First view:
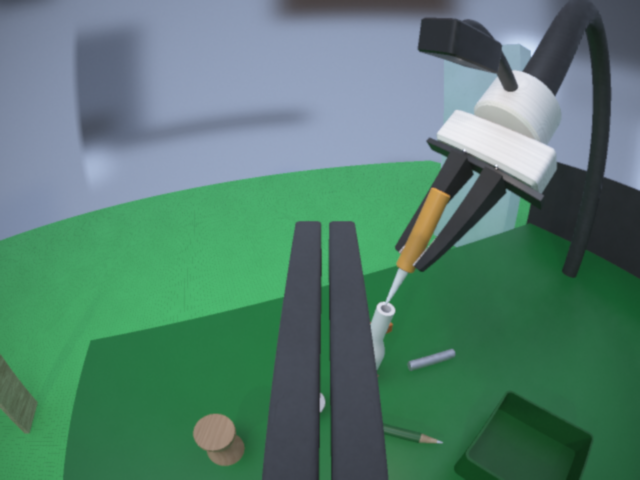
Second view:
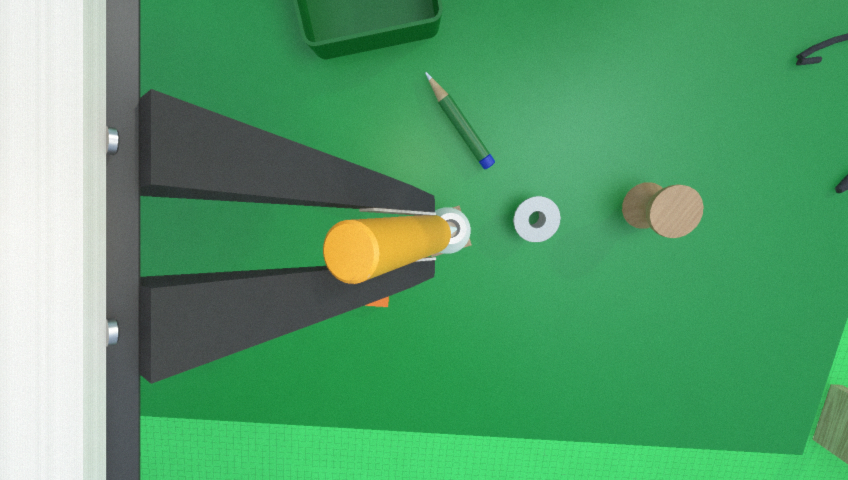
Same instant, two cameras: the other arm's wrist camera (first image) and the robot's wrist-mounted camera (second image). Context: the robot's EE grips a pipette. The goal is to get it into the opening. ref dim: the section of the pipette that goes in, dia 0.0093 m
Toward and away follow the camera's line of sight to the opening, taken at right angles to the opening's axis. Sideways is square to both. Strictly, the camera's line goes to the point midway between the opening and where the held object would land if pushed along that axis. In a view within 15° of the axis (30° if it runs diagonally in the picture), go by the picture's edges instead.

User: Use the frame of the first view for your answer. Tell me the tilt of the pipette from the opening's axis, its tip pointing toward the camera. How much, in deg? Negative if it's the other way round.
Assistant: +17
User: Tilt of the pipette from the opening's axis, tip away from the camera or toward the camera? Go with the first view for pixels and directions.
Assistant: Toward
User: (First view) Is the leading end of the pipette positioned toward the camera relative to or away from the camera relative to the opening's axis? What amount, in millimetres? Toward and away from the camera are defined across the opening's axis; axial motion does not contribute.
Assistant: Toward, 1 mm
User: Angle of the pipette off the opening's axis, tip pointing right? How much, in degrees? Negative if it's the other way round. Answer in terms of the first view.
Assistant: -7
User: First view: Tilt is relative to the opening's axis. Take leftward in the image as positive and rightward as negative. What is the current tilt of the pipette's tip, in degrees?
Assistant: 7°
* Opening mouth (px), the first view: (386, 308)
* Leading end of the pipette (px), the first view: (385, 304)
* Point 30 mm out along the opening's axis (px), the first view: (395, 284)
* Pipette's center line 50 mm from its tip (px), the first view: (411, 255)
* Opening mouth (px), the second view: (450, 228)
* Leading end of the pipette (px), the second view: (455, 229)
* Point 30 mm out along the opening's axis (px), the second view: (453, 227)
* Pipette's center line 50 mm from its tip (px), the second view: (423, 235)
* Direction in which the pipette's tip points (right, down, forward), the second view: [0.35, -0.07, 0.94]
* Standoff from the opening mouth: 6 mm
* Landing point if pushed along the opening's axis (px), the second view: (454, 229)
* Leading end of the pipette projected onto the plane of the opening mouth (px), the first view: (384, 309)
